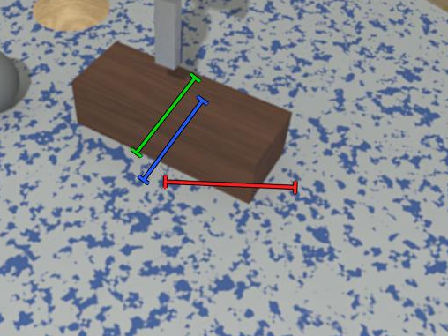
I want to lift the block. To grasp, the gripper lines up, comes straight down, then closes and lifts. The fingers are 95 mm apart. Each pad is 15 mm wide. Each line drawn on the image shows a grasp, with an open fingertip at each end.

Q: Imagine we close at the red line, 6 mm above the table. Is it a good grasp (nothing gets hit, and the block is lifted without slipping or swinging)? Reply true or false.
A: false
